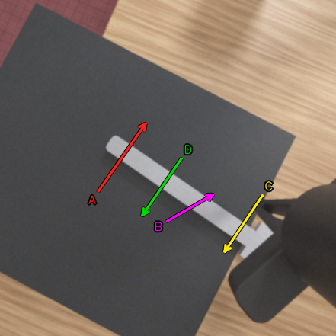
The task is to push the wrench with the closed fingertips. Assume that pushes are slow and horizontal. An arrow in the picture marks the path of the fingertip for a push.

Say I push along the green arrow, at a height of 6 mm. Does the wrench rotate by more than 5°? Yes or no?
Yes
